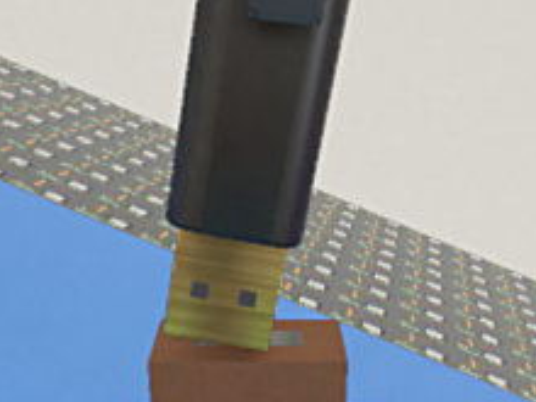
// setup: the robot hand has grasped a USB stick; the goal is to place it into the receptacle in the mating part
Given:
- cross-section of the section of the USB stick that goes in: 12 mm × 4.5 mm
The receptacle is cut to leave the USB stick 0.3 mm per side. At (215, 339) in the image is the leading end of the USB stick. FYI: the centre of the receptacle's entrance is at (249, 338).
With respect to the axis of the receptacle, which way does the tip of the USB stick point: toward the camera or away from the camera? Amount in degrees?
5.2° toward
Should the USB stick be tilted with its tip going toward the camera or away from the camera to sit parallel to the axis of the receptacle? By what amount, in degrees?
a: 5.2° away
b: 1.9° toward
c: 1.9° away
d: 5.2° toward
a
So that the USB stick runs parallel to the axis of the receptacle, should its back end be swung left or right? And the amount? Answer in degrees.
10.9° left
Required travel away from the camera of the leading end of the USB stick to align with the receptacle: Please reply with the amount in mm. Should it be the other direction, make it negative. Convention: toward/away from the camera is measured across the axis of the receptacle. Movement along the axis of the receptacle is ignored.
3.8
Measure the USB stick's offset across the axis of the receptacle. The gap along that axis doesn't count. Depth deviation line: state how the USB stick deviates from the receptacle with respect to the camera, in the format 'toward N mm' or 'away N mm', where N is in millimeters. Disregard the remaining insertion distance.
toward 3.8 mm
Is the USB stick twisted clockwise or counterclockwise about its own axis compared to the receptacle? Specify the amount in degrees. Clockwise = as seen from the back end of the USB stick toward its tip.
2.7° counterclockwise
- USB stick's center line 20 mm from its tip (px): (246, 157)
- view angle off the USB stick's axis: 75.3°
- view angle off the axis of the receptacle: 70.1°
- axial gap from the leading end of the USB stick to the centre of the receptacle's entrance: 1.4 mm
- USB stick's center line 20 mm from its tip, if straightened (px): (209, 156)
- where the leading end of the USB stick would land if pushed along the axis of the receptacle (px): (215, 350)
